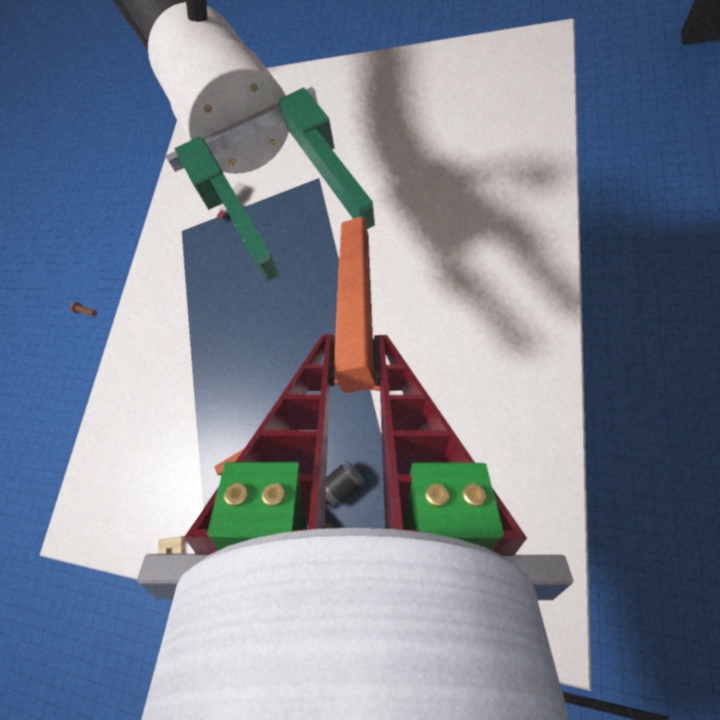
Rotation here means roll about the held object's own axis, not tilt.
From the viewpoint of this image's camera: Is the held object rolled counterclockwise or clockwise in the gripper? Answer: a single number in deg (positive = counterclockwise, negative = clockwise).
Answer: 17
